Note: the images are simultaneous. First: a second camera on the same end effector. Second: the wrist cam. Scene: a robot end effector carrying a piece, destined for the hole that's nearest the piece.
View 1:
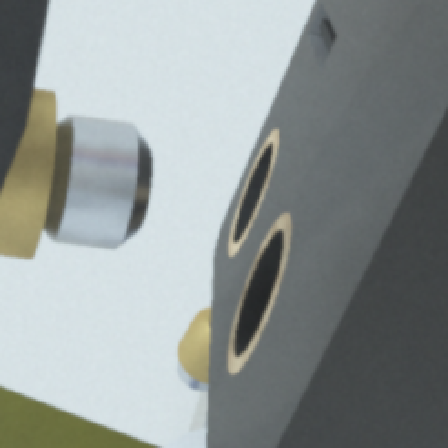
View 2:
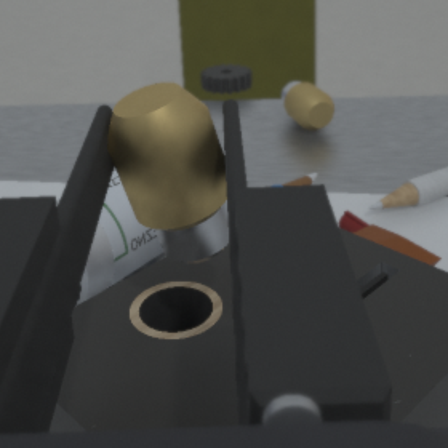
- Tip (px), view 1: x=140, y=188
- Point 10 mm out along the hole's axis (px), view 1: x=187, y=268
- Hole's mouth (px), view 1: x=258, y=293
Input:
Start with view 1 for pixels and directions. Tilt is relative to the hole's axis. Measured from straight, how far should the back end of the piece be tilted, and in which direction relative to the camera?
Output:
10°, away from the camera
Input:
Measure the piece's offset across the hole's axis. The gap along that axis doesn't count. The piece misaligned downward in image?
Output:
No
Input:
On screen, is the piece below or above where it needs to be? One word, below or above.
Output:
above
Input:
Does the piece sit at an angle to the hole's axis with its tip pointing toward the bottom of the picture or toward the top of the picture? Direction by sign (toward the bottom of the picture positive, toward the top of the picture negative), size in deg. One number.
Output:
-12
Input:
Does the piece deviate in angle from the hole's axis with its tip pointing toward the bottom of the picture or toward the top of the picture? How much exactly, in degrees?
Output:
12° up
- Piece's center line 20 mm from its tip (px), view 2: x=175, y=174
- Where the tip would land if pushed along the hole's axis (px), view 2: x=206, y=315
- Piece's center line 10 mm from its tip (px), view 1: x=69, y=179
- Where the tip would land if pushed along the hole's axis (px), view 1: x=279, y=236
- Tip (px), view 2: x=202, y=245
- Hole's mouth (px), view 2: x=176, y=308
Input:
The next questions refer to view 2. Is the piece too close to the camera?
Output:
Yes.
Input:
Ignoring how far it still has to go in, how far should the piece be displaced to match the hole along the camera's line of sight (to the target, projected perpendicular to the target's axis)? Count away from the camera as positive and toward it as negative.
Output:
+3.8 mm
